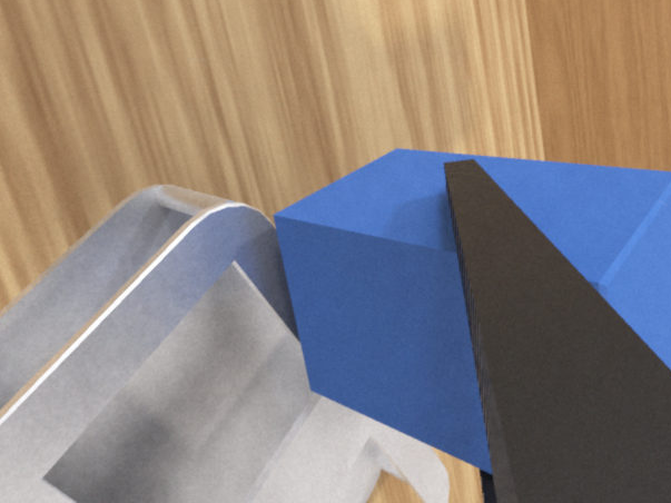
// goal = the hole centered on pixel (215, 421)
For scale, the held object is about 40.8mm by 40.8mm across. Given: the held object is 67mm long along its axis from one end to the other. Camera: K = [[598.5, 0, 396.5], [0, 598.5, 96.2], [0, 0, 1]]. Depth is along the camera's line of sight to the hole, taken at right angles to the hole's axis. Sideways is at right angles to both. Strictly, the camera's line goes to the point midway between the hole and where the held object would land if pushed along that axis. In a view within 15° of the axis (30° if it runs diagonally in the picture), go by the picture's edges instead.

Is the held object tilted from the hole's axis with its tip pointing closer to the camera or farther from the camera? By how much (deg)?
closer, 0.8°
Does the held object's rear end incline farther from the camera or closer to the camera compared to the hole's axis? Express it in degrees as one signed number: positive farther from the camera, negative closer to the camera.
0.8
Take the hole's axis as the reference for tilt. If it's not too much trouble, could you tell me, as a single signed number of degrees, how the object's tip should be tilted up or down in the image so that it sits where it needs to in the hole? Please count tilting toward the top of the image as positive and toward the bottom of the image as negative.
+2.2°
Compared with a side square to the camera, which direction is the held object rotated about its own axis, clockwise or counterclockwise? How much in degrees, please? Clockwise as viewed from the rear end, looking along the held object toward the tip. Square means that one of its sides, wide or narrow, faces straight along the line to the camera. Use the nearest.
counterclockwise, 36.0°
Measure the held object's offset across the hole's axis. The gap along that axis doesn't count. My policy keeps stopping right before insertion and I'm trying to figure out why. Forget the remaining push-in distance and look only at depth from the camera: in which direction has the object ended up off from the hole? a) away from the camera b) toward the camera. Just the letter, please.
a
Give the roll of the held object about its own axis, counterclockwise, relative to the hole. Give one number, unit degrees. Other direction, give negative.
-23.2
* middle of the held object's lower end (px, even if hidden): [354, 259]
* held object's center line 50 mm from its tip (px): [557, 309]
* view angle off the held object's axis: 49.3°
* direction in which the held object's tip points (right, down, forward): [-0.78, -0.01, 0.63]
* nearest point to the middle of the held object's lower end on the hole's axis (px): [227, 430]
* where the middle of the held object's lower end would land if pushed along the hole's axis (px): [341, 255]
